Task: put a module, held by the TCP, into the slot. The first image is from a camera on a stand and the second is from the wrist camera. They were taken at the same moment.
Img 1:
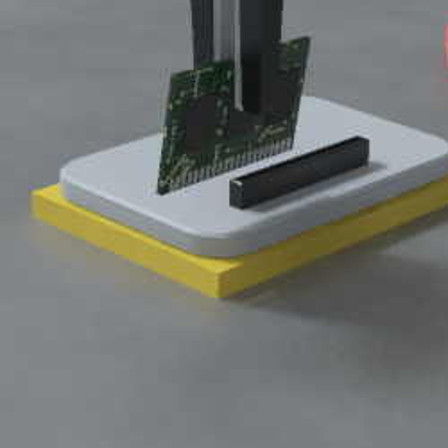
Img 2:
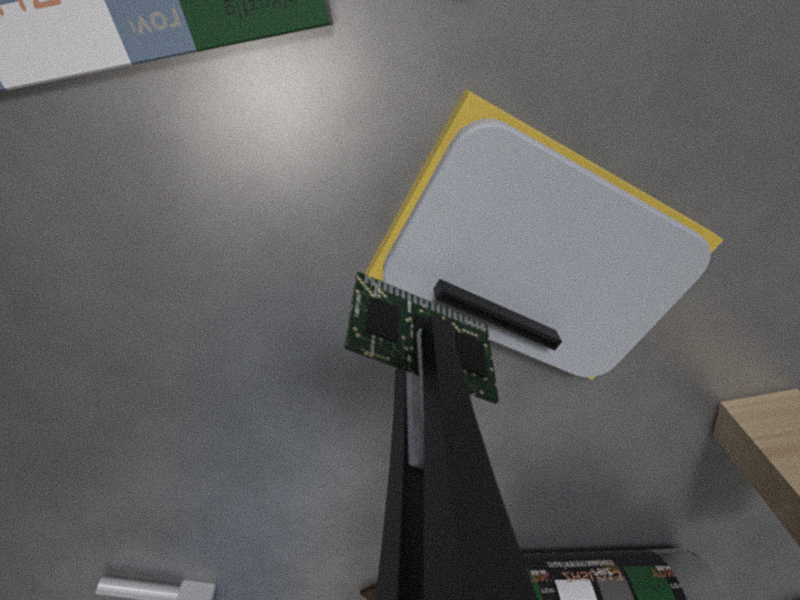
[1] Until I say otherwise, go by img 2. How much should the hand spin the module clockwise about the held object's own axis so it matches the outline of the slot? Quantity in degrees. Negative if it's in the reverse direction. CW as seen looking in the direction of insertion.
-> 1
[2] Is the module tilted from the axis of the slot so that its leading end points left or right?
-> right
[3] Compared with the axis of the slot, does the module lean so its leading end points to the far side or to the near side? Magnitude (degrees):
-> near side, 6 degrees
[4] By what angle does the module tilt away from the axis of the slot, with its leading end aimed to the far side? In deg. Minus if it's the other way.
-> -6
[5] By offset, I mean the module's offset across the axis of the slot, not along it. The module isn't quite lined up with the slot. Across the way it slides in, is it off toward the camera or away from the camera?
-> toward
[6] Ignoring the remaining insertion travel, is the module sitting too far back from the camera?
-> No.
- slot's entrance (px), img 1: (302, 158)
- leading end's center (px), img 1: (226, 171)
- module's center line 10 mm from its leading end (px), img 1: (232, 134)
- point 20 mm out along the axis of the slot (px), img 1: (305, 82)
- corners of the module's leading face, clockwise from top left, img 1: (157, 193), (286, 147), (291, 150), (161, 196)
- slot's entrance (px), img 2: (501, 322)
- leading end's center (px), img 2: (424, 300)
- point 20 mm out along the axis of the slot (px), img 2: (516, 361)
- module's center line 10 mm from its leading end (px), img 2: (424, 322)
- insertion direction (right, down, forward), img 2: [-0.04, -0.53, 0.84]
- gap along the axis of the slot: 4.4 mm
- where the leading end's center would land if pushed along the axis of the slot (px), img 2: (422, 293)
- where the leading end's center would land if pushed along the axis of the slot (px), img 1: (226, 188)
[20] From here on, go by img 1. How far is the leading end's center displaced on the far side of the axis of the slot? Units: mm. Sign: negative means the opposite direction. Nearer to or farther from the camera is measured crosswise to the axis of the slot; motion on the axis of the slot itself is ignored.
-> -22.1
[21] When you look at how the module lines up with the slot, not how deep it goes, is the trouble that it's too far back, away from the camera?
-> No
